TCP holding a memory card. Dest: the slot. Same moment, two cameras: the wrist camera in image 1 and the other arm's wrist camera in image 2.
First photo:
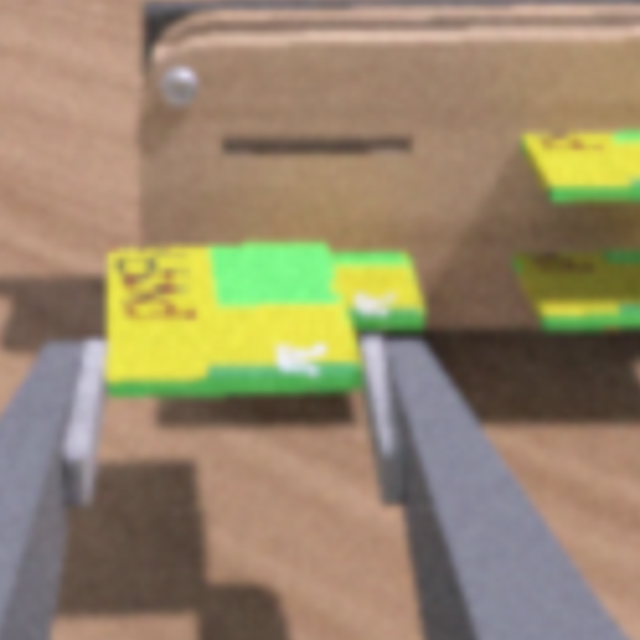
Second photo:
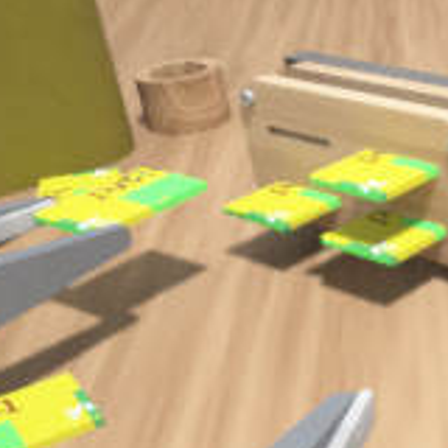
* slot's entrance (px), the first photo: [316, 146]
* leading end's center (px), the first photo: [217, 255]
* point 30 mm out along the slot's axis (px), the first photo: [331, 228]
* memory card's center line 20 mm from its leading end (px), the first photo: [228, 330]
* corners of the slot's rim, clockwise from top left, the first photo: [221, 138], [413, 135], [412, 154], [221, 156]
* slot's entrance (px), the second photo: [298, 137]
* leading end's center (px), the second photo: [175, 177]
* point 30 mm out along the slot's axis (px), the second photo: [204, 175]
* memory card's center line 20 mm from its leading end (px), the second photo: [108, 207]
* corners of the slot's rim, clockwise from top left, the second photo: [267, 125], [328, 140], [330, 149], [268, 134]
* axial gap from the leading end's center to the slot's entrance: 30 mm
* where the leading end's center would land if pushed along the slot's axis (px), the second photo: [269, 140]
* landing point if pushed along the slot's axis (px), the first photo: [218, 169]
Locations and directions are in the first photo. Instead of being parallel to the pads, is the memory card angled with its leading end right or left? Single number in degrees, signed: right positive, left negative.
-3.4
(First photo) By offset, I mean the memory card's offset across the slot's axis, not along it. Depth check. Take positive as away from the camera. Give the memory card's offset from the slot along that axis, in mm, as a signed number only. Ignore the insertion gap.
+2
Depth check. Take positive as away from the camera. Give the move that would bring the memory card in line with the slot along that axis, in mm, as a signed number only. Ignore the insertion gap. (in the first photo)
-2
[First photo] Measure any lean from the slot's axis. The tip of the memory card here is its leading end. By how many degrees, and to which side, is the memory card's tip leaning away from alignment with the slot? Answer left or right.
3.3 degrees, left
